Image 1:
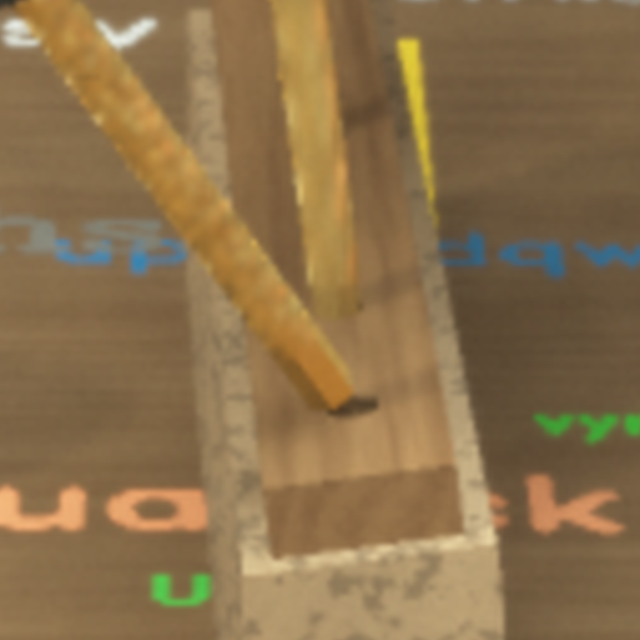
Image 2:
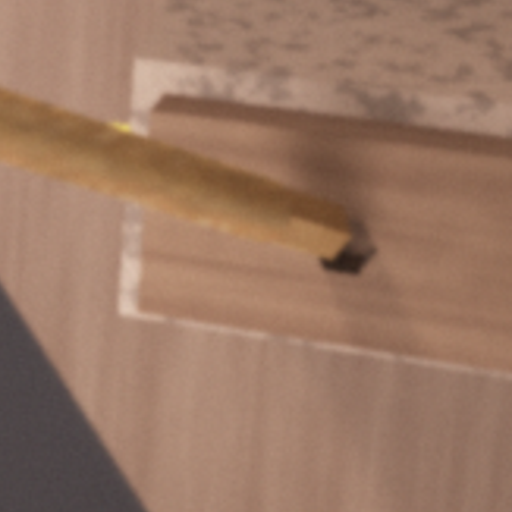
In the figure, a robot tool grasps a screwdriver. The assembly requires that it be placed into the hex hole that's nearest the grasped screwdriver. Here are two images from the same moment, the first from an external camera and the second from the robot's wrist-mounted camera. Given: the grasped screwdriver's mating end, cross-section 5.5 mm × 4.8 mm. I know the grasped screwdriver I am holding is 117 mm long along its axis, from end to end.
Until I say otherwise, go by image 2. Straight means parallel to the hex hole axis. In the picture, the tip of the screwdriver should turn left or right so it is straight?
left

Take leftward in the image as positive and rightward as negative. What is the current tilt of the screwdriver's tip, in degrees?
-31.5°

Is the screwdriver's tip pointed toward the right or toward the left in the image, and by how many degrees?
Toward the right, 31.5°

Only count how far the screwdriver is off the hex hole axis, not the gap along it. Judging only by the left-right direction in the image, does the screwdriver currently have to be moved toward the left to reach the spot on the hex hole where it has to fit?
No

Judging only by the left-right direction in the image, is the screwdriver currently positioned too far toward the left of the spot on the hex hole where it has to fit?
Yes

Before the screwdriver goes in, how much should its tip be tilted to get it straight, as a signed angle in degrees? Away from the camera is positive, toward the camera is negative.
-12.6°

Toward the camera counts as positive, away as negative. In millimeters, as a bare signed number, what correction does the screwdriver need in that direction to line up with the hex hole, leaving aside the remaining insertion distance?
-1

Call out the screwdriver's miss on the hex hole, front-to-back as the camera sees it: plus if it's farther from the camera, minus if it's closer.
-1 mm
